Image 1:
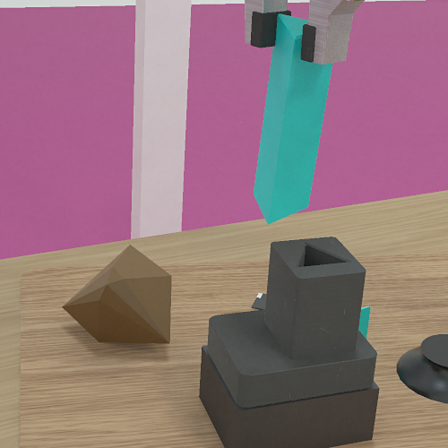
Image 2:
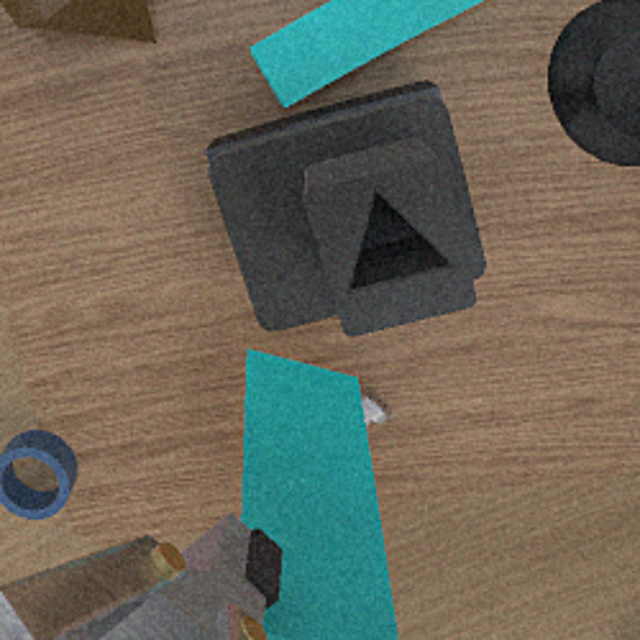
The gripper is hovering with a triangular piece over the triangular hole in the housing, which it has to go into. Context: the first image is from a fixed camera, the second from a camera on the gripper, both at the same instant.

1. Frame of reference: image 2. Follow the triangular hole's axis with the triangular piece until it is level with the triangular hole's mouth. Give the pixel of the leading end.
[295, 339]
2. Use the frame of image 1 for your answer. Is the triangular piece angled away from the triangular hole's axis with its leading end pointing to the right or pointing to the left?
Left
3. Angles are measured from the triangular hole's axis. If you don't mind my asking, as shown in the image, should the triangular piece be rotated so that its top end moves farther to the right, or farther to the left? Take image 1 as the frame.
Its top end should move 3.3° farther to the left.
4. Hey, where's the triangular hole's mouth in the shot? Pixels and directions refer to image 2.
[392, 249]
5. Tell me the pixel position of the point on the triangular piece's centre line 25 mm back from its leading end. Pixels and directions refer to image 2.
[295, 447]
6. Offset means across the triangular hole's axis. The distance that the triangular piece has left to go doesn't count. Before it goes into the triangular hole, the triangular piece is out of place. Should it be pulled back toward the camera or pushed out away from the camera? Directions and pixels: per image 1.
Pushed out
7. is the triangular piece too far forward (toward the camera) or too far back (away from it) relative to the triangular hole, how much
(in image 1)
too far forward, 28 mm
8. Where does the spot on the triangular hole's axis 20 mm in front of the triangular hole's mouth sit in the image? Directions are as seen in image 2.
[399, 269]
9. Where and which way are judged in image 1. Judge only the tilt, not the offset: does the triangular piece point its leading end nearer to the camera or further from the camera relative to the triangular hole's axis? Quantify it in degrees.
Further, 7.9°
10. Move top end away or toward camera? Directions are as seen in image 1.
away
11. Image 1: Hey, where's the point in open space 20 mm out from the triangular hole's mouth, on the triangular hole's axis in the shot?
[321, 221]
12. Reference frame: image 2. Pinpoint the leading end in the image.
[292, 388]
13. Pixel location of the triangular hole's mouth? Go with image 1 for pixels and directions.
[317, 256]
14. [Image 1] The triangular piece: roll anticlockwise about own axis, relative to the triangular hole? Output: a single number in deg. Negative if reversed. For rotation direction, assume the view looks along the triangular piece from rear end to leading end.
+26.0
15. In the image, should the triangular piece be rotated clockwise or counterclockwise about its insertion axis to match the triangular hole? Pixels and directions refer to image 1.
clockwise
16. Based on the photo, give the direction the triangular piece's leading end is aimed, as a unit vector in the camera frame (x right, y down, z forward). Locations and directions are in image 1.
[-0.17, 0.84, 0.51]
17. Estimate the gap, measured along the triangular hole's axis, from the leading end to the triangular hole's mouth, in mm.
36 mm
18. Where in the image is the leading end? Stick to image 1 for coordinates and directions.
[276, 209]
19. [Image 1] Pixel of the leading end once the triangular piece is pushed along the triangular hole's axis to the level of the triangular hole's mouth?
[270, 278]
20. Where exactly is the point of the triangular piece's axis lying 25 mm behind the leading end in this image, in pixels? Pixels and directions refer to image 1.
[283, 163]
